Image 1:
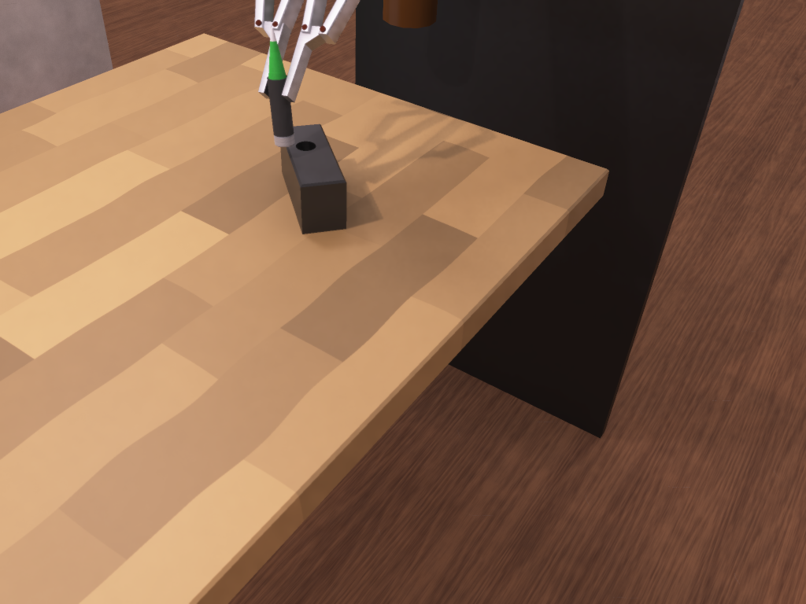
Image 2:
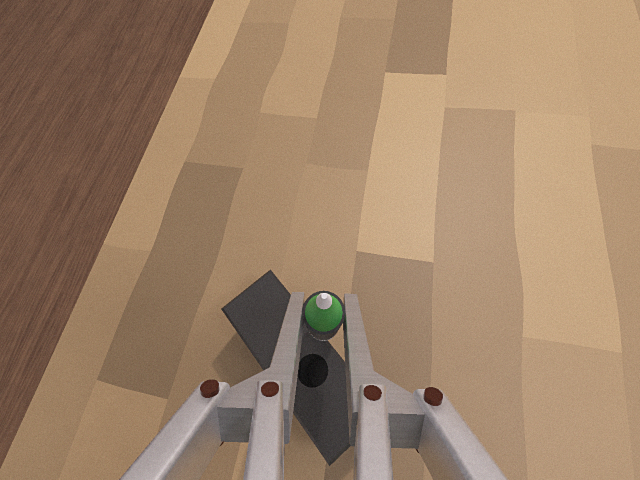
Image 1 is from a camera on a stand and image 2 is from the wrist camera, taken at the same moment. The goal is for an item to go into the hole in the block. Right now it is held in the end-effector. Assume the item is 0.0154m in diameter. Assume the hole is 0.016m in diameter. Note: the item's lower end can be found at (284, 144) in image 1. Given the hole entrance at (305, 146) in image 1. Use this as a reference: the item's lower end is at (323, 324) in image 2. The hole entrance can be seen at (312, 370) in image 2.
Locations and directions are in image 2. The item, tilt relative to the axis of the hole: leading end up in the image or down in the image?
up

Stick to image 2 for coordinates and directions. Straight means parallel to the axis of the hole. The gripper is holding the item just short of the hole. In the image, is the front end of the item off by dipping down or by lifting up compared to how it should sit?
up

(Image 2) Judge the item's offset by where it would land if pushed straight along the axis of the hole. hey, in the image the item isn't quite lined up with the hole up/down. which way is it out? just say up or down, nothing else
up

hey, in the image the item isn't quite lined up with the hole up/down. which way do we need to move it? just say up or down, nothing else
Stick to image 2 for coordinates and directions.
down

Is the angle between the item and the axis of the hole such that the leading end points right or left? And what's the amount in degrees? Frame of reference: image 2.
6° left

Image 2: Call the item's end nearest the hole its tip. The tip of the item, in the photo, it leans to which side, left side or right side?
left

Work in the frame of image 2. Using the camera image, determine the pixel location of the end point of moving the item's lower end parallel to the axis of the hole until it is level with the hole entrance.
(325, 328)

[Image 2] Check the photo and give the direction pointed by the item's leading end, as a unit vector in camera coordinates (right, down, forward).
[0.00, 0.33, 0.95]

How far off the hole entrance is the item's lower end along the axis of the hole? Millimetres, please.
9.8 mm

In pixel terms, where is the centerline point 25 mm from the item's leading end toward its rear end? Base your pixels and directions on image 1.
(281, 112)

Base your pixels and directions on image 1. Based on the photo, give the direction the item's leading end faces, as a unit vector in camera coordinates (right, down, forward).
[0.02, 0.84, 0.55]

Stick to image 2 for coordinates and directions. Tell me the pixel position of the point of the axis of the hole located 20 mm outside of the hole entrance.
(306, 368)

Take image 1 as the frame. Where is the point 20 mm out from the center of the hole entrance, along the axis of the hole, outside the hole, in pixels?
(305, 123)

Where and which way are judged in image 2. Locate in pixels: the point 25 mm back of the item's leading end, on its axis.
(323, 319)

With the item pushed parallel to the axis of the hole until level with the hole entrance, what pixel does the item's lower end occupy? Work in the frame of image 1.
(285, 155)

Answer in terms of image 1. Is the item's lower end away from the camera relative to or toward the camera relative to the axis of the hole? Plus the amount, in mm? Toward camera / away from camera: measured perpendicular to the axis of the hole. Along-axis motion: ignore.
14.5 mm toward

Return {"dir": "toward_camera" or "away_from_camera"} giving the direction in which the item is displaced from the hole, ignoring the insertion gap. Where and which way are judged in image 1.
{"dir": "toward_camera"}
